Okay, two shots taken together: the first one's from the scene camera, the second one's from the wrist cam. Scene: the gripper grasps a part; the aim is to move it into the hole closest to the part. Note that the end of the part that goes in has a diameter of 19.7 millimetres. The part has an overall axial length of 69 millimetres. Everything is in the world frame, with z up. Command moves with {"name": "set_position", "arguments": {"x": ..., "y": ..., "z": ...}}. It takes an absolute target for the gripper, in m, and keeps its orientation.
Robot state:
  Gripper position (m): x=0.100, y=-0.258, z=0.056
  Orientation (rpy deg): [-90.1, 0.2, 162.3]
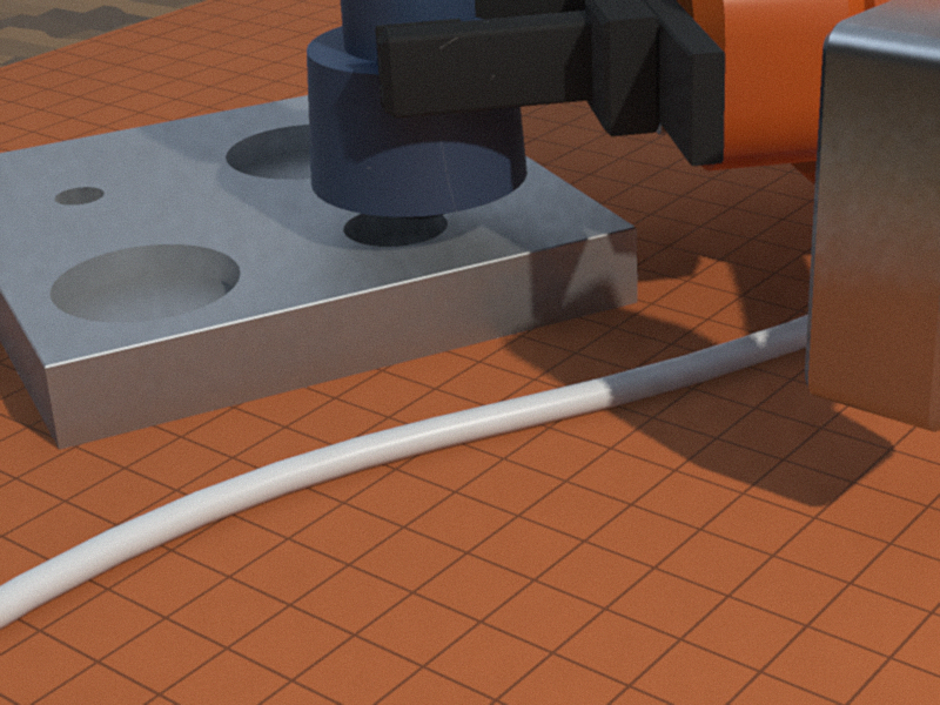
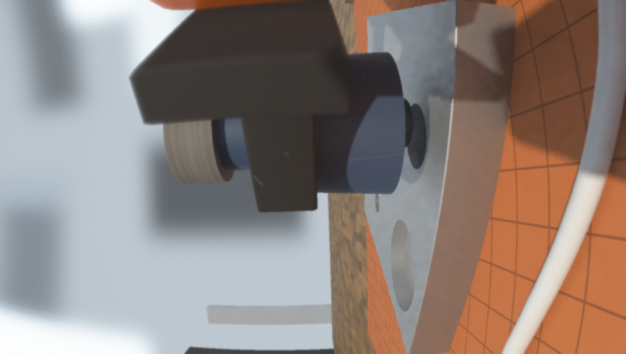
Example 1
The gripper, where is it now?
x=0.100, y=-0.258, z=0.056
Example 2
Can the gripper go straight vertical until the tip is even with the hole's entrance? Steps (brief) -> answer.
Now at x=0.100, y=-0.258, z=0.056
Move by x=0.000, y=0.000, z=-0.004
x: 0.100 + 0.000 = 0.100
y: -0.258 + 0.000 = -0.258
z: 0.056 - 0.004 = 0.052
Final answer: {"name": "set_position", "arguments": {"x": 0.100, "y": -0.258, "z": 0.052}}
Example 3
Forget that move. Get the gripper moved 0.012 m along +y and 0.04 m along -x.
{"name": "set_position", "arguments": {"x": 0.060, "y": -0.246, "z": 0.056}}
